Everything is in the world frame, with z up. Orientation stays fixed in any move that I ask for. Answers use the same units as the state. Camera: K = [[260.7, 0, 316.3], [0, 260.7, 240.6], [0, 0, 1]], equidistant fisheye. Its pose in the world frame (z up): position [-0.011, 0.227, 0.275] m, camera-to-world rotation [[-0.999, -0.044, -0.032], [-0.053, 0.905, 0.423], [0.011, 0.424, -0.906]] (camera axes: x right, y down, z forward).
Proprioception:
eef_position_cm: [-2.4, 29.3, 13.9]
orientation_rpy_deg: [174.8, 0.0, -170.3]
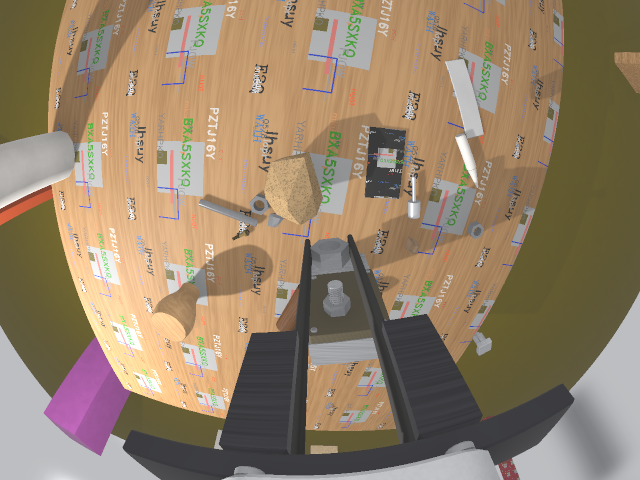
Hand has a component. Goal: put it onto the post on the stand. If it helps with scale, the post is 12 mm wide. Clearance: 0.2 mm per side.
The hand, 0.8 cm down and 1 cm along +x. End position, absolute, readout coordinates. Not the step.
[-1.4, 29.3, 13.1]
